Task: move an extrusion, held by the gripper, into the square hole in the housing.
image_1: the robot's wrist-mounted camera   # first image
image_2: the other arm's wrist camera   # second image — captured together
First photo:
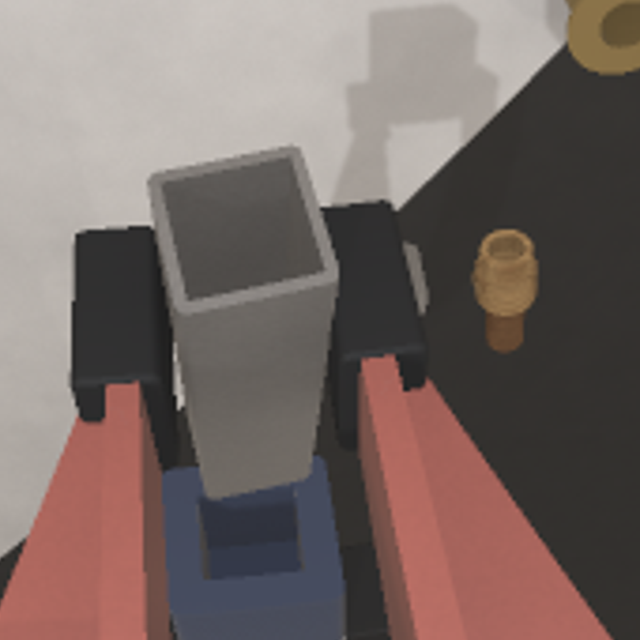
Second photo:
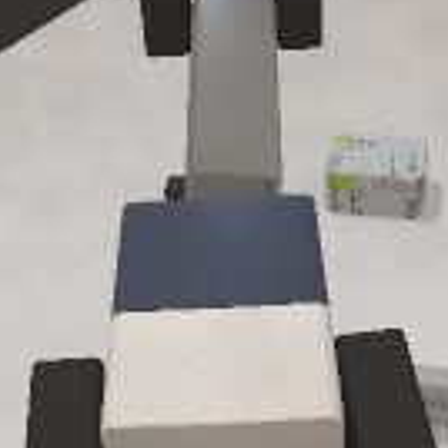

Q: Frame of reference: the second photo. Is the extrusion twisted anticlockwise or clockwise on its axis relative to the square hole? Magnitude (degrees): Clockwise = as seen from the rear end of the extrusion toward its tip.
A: anticlockwise, 8 degrees

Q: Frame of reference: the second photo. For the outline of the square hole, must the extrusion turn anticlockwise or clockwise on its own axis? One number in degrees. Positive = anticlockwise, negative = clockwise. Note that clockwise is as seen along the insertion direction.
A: -8

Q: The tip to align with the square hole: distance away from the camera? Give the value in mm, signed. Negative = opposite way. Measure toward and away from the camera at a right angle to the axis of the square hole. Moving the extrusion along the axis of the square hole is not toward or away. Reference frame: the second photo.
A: -4.4

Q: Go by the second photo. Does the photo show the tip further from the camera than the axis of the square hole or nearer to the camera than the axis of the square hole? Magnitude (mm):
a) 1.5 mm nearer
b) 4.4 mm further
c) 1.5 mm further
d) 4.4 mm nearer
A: b

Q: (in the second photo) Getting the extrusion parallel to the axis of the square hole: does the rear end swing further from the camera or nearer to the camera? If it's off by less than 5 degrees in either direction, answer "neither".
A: further

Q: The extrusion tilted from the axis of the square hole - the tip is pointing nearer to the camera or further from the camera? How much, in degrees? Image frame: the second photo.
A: further, 15 degrees

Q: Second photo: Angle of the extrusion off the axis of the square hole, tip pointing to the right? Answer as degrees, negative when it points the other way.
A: -1
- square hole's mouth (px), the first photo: [249, 532]
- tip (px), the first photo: [247, 441]
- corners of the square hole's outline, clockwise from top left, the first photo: [196, 495], [293, 486], [305, 570], [202, 580]
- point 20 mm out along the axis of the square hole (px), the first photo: [240, 471]
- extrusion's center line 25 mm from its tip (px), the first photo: [245, 384]
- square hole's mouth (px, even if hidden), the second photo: [223, 269]
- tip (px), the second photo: [231, 201]
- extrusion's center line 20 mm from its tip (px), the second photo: [231, 110]
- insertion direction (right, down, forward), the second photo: [0.03, 0.53, -0.85]
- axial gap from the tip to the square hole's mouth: 20.9 mm
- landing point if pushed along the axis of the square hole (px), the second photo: [234, 290]
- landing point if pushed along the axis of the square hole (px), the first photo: [255, 507]

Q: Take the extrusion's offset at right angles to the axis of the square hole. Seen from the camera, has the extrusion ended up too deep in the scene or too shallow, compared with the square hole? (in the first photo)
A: Too deep

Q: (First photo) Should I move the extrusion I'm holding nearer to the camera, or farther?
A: I should move it nearer.
